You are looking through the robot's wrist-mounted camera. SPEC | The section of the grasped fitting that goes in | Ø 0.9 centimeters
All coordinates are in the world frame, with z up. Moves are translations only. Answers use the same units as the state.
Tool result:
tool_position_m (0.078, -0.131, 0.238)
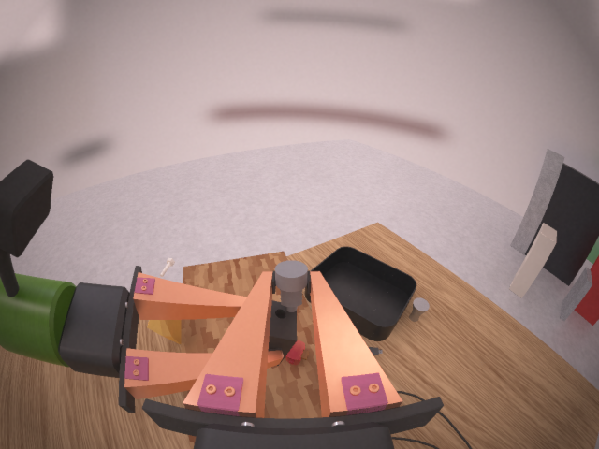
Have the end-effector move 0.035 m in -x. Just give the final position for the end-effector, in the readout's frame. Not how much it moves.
(0.043, -0.131, 0.238)
